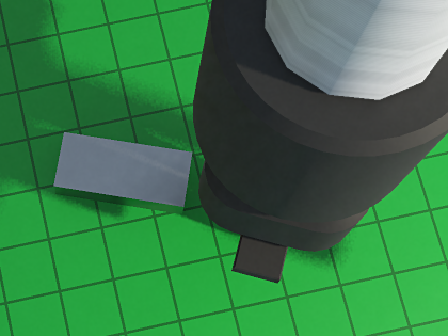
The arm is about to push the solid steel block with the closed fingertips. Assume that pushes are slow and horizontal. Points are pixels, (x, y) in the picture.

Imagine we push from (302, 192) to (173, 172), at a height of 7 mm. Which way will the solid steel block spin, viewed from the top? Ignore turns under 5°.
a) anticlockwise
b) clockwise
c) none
c
